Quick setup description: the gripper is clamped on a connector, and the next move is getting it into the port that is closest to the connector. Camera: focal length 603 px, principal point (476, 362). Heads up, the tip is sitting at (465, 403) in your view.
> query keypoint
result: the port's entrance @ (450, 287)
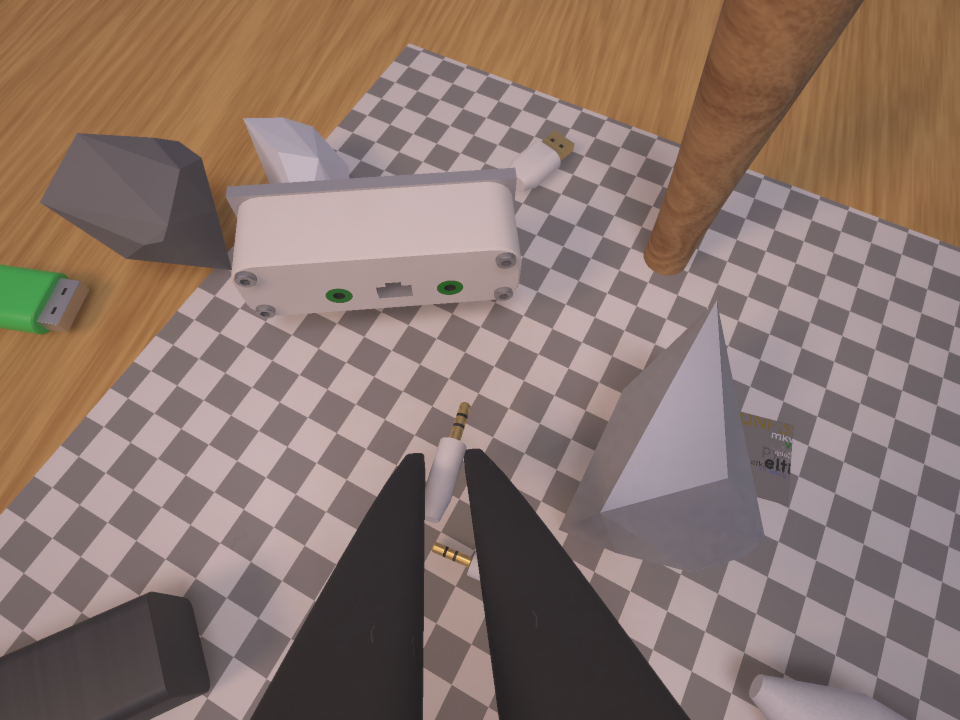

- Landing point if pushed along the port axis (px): (455, 286)
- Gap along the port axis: 43.2 mm
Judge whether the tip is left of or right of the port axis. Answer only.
Right
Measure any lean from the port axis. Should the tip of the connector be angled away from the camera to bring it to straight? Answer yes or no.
no
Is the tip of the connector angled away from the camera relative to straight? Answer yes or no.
yes
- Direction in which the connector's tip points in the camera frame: [0.26, -0.82, 0.51]
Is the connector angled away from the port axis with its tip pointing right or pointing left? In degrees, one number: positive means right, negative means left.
+20
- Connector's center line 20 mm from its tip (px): (447, 462)
